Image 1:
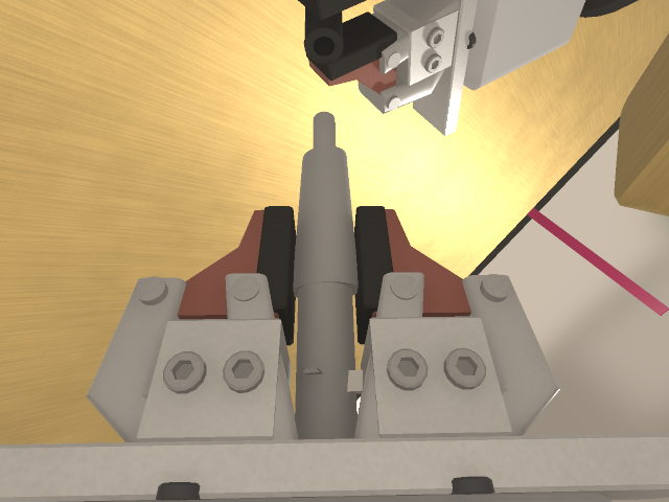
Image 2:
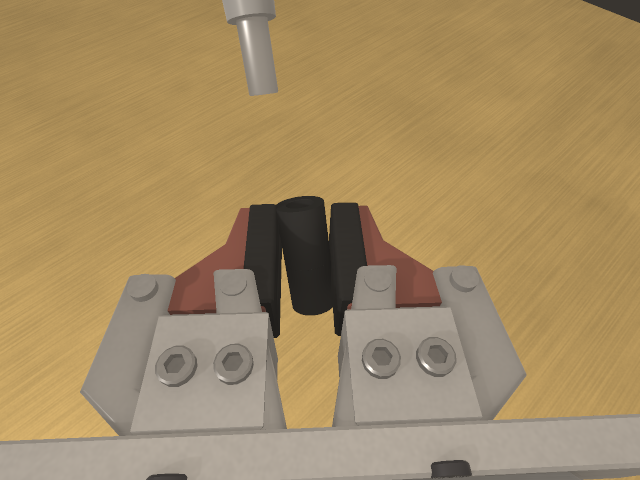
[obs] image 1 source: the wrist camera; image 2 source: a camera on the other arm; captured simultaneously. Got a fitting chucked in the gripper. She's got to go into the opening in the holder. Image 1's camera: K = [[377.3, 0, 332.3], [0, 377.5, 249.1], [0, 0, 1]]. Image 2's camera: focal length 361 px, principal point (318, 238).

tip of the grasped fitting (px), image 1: (324, 119)
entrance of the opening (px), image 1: (323, 46)
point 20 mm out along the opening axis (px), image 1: (324, 102)
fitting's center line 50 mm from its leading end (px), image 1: (325, 318)
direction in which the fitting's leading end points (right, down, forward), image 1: [-0.01, -0.90, 0.43]
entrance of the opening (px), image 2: (299, 203)
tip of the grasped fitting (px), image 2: (264, 94)
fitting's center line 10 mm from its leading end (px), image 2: (253, 32)
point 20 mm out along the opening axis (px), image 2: (284, 101)
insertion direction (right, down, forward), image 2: [0.12, 0.91, 0.40]
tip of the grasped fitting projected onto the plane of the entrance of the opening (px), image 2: (282, 204)
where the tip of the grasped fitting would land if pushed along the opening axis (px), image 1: (323, 59)

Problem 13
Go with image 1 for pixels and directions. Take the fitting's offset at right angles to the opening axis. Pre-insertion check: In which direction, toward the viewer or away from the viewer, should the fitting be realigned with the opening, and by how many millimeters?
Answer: Toward the viewer, 3.7 mm

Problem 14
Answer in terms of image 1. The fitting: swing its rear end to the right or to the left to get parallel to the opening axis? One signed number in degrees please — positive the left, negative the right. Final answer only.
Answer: 0.0

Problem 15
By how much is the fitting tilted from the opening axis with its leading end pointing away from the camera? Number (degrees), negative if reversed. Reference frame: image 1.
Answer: 0.0
